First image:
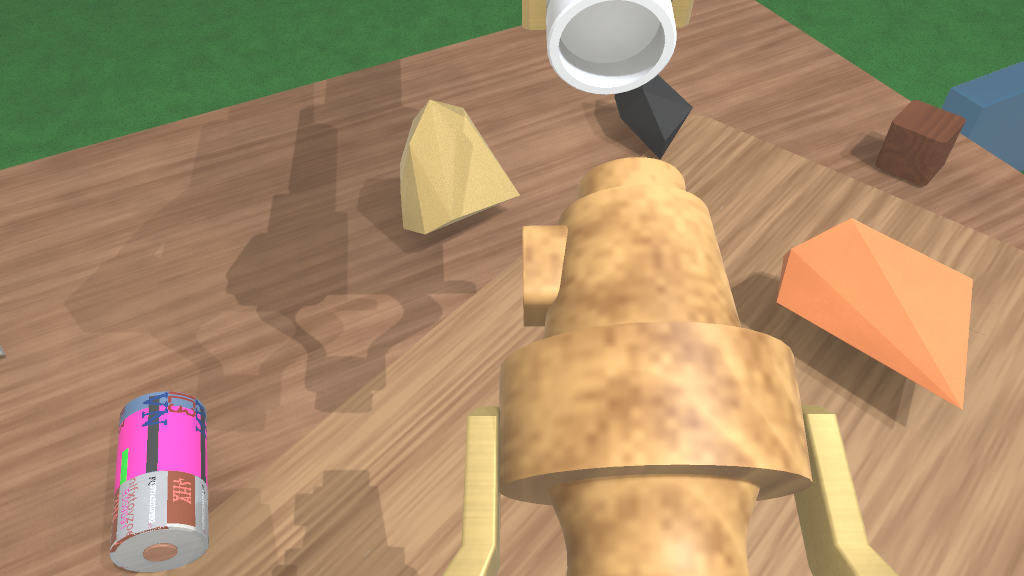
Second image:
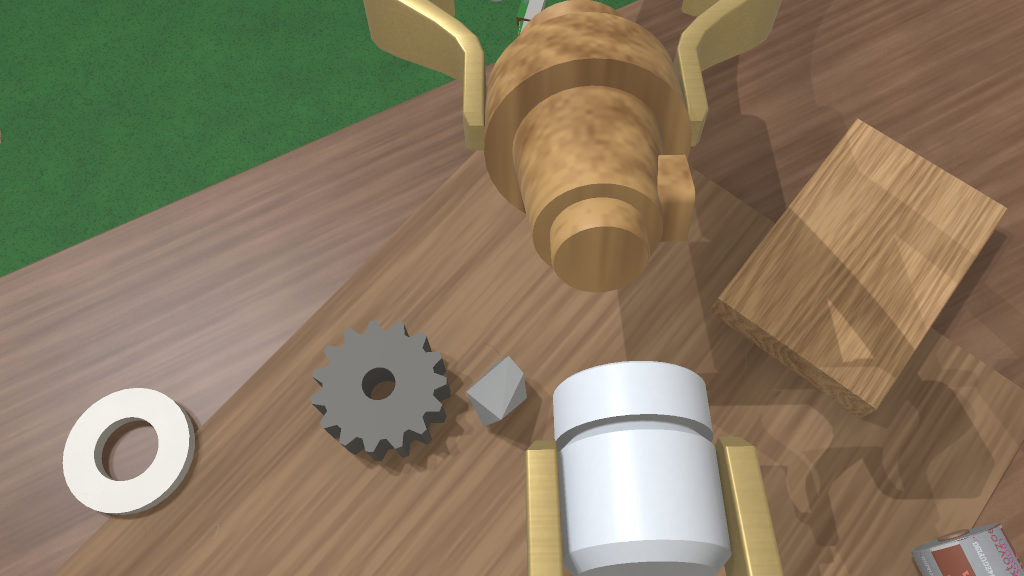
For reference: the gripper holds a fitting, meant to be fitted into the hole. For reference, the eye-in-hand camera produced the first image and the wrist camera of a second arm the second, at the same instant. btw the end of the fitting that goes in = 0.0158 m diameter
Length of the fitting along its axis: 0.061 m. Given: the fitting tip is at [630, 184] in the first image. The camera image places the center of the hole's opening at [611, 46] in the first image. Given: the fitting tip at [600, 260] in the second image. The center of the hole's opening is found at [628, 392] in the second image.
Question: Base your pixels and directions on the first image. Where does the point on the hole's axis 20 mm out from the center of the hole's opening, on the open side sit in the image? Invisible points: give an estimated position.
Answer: [620, 134]

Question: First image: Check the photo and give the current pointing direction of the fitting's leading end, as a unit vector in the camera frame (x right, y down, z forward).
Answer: [0.00, -0.92, 0.38]

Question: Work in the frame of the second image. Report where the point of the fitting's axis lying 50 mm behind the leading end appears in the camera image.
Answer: [579, 86]

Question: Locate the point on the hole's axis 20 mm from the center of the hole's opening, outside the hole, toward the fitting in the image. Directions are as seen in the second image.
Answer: [616, 269]

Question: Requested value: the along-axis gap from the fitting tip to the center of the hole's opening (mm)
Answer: 25 mm

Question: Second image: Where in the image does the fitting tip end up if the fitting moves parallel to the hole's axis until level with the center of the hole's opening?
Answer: [613, 407]

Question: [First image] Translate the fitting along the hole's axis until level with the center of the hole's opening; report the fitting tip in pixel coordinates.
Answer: [617, 72]

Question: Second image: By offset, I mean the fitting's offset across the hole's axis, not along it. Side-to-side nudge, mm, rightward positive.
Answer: 2 mm

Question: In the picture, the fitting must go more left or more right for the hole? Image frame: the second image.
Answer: More right

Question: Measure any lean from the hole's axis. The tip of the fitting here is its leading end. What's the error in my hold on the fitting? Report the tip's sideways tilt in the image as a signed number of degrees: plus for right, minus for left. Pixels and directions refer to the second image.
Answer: 2°

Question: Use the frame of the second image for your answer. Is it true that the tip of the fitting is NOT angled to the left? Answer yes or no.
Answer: yes

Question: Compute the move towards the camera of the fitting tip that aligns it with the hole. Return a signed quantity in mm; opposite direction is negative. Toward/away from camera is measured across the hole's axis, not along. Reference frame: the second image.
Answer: 5

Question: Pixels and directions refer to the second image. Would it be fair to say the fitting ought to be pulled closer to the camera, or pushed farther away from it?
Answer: pulled

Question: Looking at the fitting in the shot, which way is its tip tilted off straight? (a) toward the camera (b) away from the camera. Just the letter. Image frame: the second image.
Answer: a

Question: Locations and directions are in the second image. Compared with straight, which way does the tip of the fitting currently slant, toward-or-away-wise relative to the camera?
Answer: Toward the camera

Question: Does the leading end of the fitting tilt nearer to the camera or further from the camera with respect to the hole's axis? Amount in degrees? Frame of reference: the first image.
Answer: nearer, 11°

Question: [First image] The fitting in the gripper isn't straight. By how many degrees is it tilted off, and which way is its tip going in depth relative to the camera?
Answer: 11°, tip toward the camera
